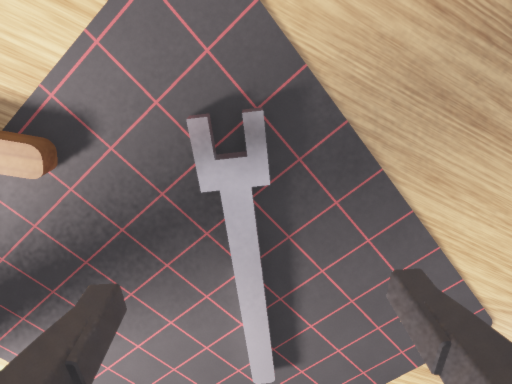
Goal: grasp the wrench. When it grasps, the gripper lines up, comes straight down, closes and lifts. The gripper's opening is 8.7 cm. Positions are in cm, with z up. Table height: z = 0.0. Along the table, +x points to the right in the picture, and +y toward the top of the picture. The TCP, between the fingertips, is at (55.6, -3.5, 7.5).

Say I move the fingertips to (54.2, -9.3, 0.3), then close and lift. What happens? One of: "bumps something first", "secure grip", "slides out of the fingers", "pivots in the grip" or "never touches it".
secure grip
